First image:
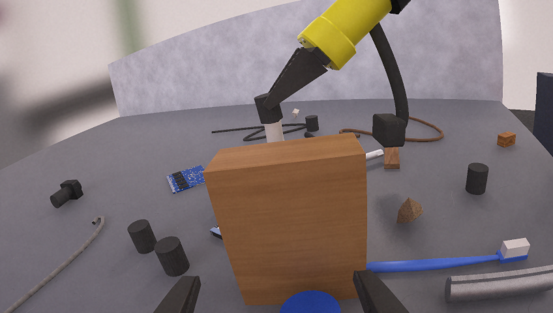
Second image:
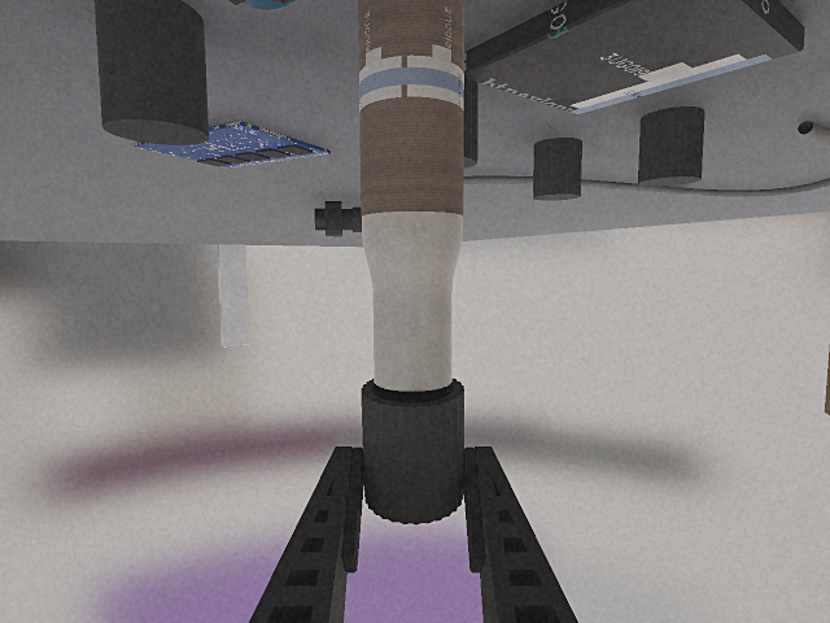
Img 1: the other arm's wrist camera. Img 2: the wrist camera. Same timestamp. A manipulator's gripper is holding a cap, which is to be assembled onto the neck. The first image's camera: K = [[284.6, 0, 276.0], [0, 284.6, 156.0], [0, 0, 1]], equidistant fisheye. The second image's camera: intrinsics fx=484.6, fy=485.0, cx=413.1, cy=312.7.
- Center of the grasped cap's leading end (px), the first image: (272, 119)
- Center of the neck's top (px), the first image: (272, 121)
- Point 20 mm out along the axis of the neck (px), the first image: (268, 101)
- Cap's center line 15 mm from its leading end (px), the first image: (267, 105)
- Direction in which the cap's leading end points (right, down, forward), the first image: [0.25, 0.90, 0.35]
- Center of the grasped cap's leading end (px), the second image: (412, 387)
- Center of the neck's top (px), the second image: (412, 382)
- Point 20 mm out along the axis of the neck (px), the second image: (413, 471)
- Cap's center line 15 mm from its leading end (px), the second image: (413, 451)
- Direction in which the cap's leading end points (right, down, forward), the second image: [-0.01, -0.98, -0.19]
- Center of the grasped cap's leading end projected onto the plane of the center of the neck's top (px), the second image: (412, 381)
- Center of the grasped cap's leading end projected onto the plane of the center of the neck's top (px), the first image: (272, 121)
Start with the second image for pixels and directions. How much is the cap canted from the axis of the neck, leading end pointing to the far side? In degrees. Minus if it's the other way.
-6
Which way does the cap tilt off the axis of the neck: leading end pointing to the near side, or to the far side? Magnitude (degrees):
6° to the near side
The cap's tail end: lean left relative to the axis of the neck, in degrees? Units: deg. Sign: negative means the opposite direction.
0
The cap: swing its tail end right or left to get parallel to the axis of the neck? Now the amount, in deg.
0°
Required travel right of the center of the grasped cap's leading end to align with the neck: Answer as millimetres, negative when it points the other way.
0
